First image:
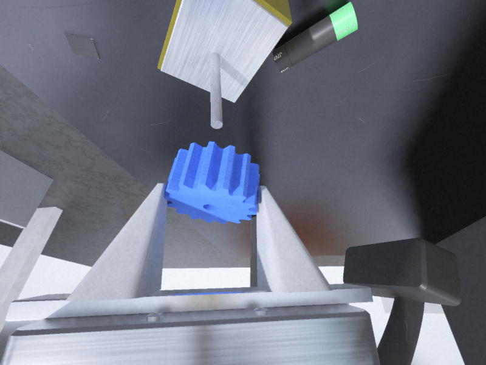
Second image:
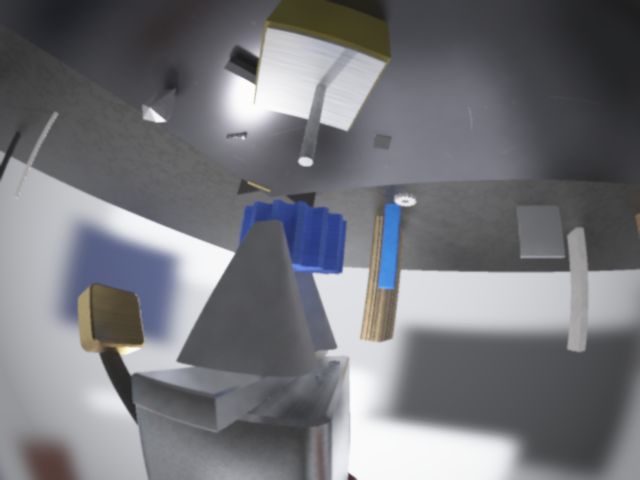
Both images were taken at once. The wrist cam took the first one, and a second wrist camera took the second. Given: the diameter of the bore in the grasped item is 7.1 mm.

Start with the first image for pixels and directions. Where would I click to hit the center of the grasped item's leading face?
(217, 169)
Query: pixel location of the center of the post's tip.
(216, 124)
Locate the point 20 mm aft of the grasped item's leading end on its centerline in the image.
(211, 205)
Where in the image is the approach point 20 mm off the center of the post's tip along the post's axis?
(217, 152)
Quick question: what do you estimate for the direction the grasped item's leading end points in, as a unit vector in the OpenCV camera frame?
[0.10, -0.86, 0.50]
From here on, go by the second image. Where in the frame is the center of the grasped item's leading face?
(295, 218)
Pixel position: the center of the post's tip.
(305, 161)
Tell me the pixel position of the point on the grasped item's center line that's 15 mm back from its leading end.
(290, 252)
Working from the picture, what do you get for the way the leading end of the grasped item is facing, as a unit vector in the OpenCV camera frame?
[0.10, -0.98, 0.20]
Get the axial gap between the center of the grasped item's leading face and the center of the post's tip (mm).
30.8 mm
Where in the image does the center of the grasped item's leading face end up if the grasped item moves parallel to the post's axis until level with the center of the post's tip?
(305, 161)
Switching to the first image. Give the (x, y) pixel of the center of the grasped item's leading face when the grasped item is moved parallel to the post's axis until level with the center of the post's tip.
(216, 124)
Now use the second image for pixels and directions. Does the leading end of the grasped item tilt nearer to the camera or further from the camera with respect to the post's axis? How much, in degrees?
nearer, 10°
